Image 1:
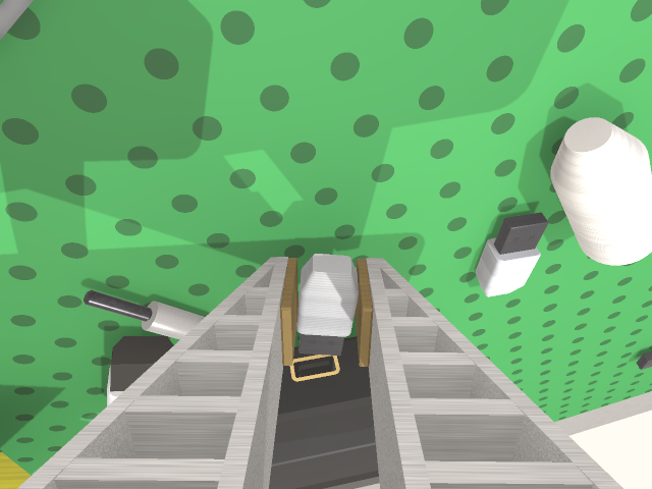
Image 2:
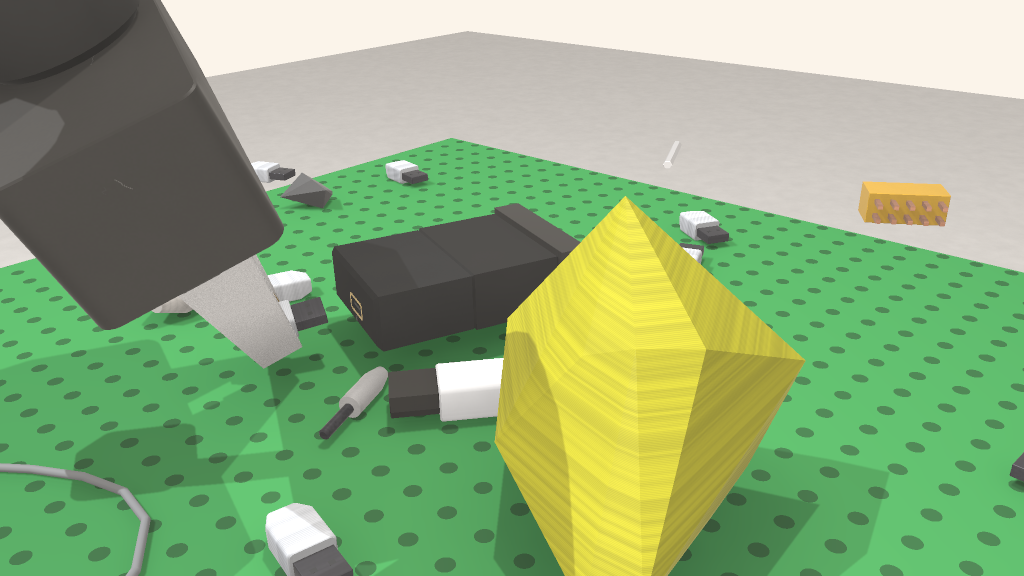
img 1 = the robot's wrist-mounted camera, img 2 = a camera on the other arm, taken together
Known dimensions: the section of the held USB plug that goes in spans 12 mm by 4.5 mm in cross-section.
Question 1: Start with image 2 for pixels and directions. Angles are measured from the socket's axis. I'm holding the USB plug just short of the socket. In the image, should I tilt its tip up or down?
Down
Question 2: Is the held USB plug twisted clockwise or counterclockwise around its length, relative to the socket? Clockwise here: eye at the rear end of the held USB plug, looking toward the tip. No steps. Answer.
clockwise
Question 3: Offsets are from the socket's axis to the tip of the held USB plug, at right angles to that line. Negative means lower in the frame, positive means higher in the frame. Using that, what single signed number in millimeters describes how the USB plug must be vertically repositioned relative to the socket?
-1.4 mm
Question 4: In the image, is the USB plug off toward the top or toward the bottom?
Top
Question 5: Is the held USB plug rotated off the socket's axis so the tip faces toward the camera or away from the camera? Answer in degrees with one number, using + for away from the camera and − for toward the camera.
-9.1
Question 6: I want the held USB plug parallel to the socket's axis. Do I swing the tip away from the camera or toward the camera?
away
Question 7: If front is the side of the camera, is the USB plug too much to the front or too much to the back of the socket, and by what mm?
Too much to the back, 1.1 mm.
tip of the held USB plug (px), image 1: [319, 348]
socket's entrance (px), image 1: [314, 366]
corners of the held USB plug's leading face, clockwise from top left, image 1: [299, 341], [340, 343], [340, 356], [298, 353]
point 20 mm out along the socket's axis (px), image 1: [313, 333]
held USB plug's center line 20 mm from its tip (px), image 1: [326, 302]
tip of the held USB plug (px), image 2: [324, 309]
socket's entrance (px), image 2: [356, 305]
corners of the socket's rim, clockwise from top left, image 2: [350, 293], [360, 306], [361, 318], [351, 305]
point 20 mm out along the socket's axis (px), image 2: [306, 317]
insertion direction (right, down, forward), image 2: [0.89, -0.21, 0.41]
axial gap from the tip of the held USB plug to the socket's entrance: 12.4 mm
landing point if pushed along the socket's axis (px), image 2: [354, 302]
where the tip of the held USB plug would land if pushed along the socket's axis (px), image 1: [320, 367]
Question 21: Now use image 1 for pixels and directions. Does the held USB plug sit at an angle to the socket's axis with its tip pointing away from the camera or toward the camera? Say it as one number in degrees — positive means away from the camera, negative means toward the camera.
-8.1
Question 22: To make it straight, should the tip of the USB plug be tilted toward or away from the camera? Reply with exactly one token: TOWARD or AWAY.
AWAY
